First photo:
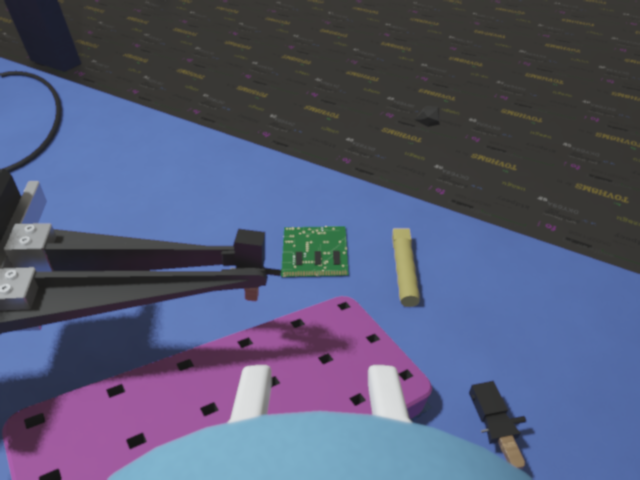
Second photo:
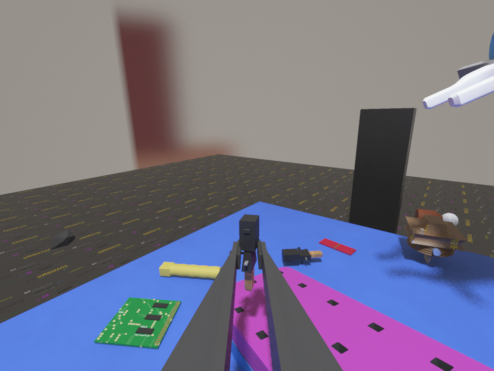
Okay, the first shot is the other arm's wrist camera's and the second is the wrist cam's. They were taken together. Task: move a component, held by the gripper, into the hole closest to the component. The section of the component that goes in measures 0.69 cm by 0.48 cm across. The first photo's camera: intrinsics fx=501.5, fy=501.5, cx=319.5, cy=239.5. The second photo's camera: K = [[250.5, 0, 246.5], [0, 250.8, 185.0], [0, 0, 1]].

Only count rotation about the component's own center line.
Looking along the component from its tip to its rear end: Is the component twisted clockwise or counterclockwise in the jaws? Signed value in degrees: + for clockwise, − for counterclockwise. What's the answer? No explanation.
-13
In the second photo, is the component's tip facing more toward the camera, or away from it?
Away
